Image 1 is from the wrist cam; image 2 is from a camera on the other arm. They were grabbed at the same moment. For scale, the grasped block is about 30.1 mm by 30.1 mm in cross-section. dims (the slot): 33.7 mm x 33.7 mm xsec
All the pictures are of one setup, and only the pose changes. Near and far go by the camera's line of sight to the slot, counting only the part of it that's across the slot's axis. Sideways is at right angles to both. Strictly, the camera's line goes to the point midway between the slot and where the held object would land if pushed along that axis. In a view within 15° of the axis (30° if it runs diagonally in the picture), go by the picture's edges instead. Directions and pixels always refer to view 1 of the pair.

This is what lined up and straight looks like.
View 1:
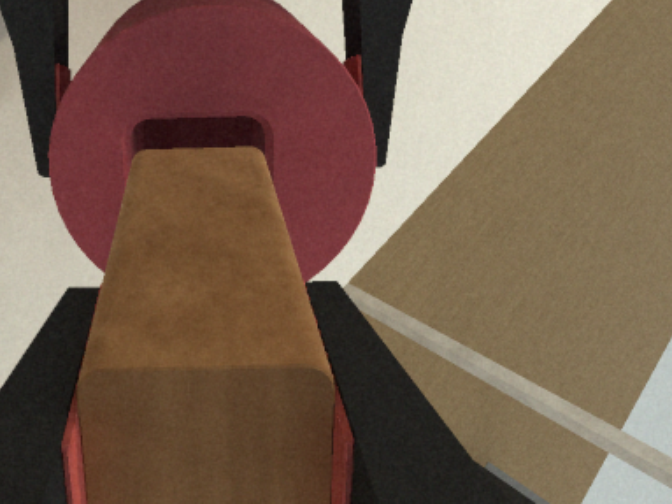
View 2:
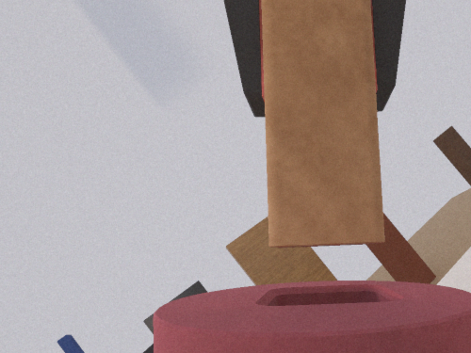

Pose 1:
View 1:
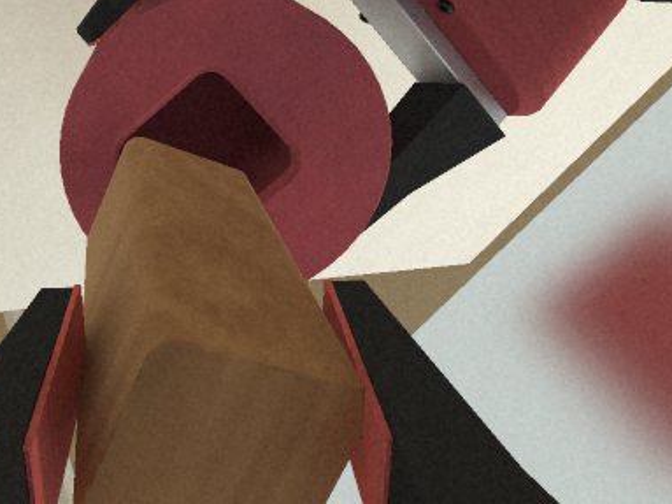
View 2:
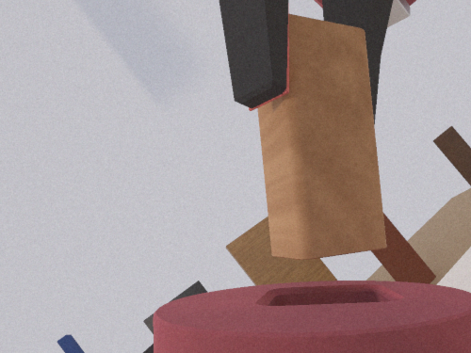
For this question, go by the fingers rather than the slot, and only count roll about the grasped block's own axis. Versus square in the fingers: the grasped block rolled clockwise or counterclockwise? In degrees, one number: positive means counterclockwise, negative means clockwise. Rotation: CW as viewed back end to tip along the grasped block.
-24
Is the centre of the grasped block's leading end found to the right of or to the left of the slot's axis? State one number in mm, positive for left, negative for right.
10.6
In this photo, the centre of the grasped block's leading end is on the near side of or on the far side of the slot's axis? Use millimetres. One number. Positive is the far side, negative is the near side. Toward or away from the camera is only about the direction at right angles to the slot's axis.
7.0
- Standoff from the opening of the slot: 11.8 mm

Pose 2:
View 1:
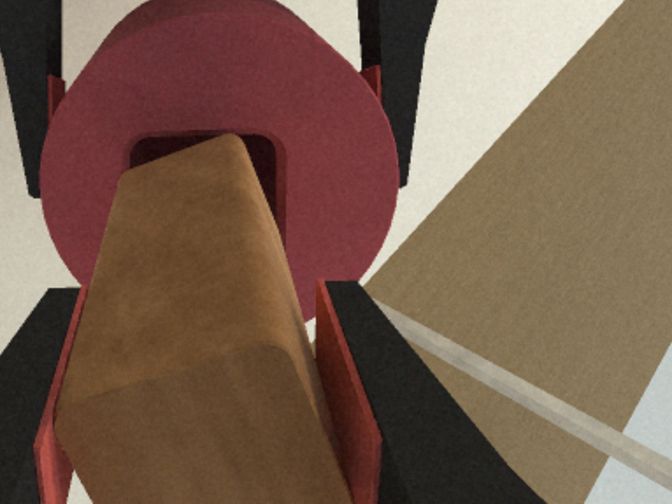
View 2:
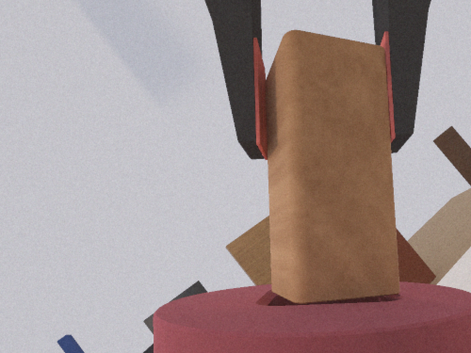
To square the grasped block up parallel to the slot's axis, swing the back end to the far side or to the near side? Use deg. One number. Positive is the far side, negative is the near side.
0
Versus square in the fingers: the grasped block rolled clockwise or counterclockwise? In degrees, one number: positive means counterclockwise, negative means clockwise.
20
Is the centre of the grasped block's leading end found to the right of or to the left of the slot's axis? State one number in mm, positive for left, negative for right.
1.1
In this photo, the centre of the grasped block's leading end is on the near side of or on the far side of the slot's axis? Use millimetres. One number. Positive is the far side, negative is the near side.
0.3
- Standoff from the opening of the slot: 0.1 mm

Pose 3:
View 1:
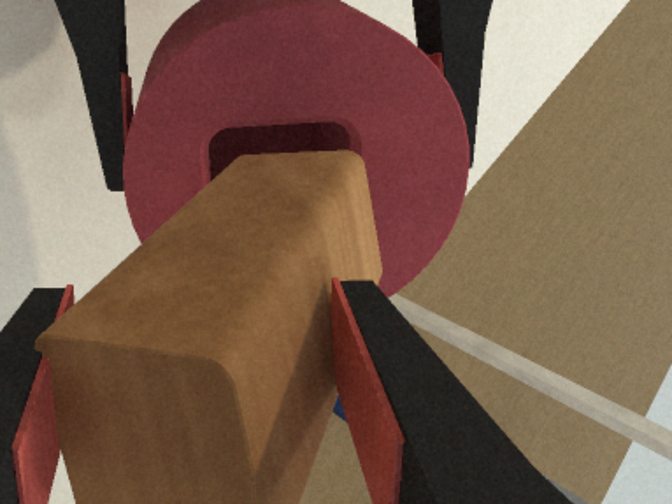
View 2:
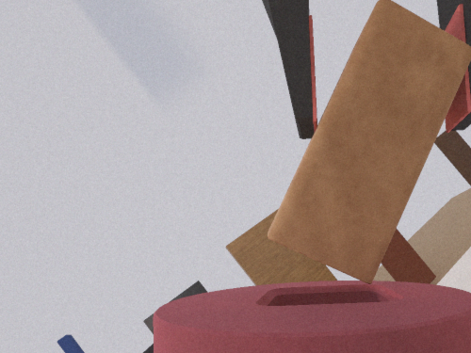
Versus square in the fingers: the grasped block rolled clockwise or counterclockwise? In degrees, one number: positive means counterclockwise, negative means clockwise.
11
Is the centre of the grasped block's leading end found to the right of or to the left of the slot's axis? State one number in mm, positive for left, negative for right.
-3.4
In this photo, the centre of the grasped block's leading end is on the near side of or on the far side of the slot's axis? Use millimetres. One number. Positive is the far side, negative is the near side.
1.5
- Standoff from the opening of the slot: 10.7 mm

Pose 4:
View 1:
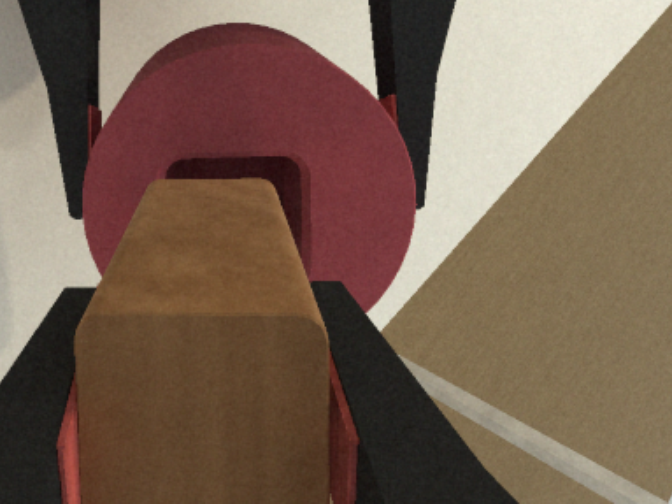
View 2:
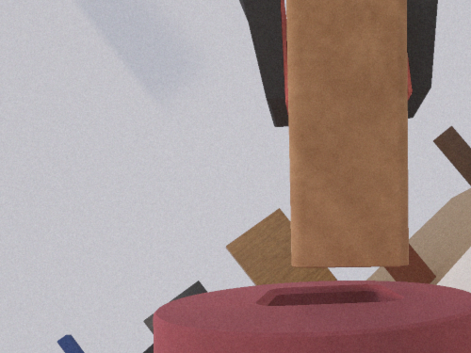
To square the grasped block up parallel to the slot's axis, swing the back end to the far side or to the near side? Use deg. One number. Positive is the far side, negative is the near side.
7
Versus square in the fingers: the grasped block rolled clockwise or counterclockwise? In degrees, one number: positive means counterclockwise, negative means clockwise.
-1
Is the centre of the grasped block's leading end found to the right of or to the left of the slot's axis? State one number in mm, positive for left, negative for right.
5.8
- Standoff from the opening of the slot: 9.7 mm
